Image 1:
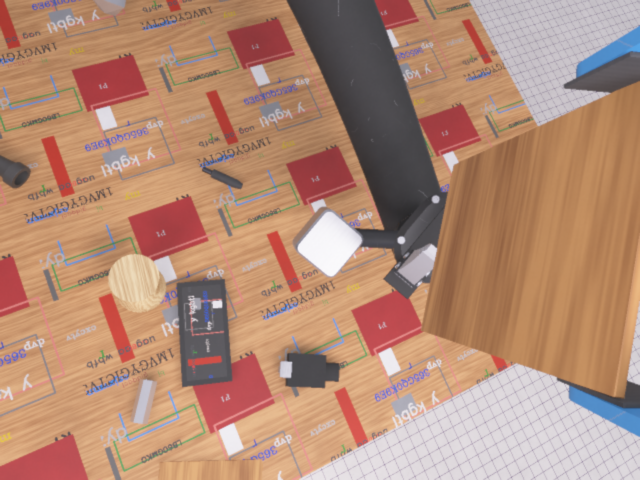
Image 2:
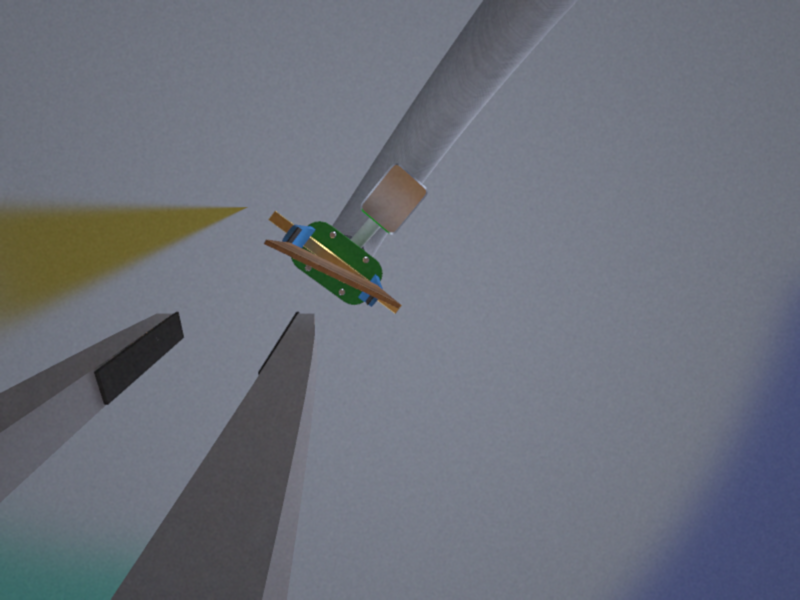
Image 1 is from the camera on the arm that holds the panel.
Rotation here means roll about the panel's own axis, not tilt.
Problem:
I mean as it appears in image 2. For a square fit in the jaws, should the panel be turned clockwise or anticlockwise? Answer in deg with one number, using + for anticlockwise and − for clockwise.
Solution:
-11

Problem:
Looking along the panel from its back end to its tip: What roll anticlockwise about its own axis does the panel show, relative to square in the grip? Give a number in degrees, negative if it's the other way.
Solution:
-11

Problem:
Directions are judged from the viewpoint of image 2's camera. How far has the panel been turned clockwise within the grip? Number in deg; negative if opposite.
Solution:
-11

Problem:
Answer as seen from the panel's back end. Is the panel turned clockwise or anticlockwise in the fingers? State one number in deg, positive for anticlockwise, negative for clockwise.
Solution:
-11
